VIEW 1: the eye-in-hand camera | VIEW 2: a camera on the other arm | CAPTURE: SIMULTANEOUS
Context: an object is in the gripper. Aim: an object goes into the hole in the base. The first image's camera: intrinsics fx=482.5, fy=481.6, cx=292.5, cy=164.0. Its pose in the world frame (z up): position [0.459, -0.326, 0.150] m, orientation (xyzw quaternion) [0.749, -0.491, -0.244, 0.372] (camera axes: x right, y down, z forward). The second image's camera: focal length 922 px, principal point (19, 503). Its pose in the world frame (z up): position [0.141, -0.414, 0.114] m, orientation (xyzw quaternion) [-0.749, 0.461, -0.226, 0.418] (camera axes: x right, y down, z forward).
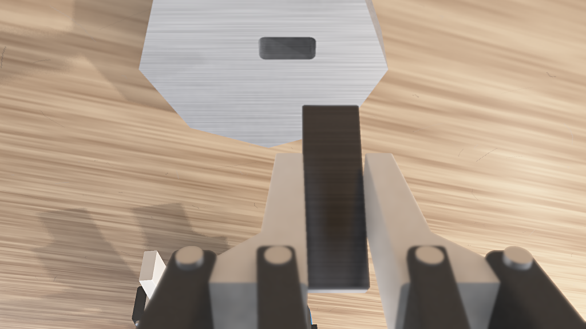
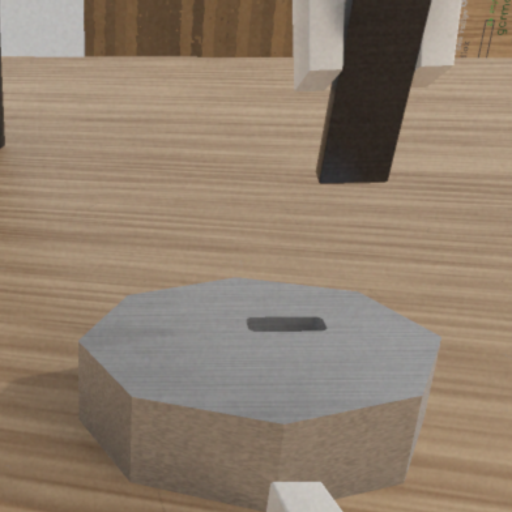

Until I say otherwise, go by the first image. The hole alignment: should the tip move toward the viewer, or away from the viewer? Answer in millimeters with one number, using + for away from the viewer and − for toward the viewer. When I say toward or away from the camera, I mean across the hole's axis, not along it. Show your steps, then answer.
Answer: The first image: tip at (329, 109), hole at (287, 48)
The second image: tip at (350, 178), hole at (285, 324)
Let g be the gap along the axis, d the offset away from the first image's camera, and s the offset to the right in the first image
s ≈ 12.4 mm
In the first image it looks 16.4 mm out along the axis: 0.63 g + 0.77 d - 0.05 s = 16.4
In the second image it looks 34.2 mm out along the axis: 0.93 g - 0.37 d + 0.09 s = 34.2
Solving: g = 33.5 mm, d = -5.3 mm
So: 5.3

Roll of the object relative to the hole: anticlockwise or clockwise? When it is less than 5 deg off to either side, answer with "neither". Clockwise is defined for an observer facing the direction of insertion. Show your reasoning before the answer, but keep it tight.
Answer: Across its tip, its midline runs from (303, 109) to (355, 109)
Matched to the hole, that would run from (303, 109) to (355, 109)
So it's rolled about 0°
So: neither

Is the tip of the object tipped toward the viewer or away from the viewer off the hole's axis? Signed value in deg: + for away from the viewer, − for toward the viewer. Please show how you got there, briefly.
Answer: Tip at (329, 109)
30 mm back along its center line: (333, 211)
If it were straight, that would be at (335, 199)
The difference has a component of 15.5 px away from the viewer
At about 2.15 px/mm, that's 15.5 / 2.15 = 7.2 mm
Its tail end leans asin(7.2 / 30) = 14° that way, so its tip points toward the viewer
So: -14

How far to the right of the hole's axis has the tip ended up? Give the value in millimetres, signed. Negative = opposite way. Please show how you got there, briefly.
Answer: Tip at (329, 109), hole at (287, 48)
Gap along the axis ≈ 33.6 mm
Pushed straight in, it lands at (324, 33)
Its miss has a component of 38.0 px to the right
Scale that way ≈ 3.06 px/mm
Offset = 38.0 / 3.06 = 12.4 mm
So: 12.4
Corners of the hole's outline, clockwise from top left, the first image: (257, 36), (316, 36), (315, 59), (259, 59)
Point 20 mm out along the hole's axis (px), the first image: (286, 90)
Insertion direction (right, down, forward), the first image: [0.00, -0.80, 0.60]
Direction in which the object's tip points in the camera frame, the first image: [0.00, -0.92, 0.40]
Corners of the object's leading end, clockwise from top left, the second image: (317, 174), (380, 172), (385, 182), (320, 184)
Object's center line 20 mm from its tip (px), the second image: (369, 92)
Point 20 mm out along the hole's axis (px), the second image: (295, 244)
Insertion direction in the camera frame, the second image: [0.05, 0.84, 0.55]
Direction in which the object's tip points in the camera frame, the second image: [0.07, 0.68, 0.73]
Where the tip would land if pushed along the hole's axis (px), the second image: (331, 314)

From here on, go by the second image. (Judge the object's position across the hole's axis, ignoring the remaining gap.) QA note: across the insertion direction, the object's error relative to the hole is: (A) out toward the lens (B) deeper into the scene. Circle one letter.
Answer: B

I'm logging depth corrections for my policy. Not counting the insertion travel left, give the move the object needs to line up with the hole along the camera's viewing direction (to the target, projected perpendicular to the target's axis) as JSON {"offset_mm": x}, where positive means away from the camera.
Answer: {"offset_mm": -8.6}
